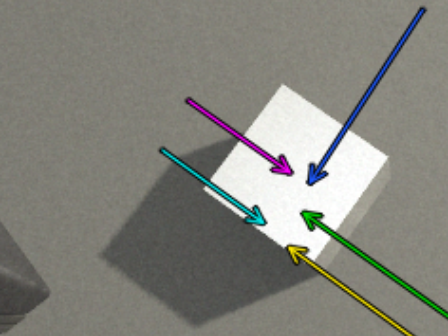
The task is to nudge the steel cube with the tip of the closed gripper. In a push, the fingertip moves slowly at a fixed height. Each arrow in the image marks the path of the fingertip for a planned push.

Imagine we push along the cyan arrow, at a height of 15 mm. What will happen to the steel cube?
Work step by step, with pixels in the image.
The push goes from [162, 150] to [263, 222].
In the image, it goes mostly right.
The center of mass is at [303, 183].
The push's line passes below the center of mass.
Pushing right, below the center of mass, turns it counterclockwise.
Answer: It slides, and turns counterclockwise by about 40° (seen from above).
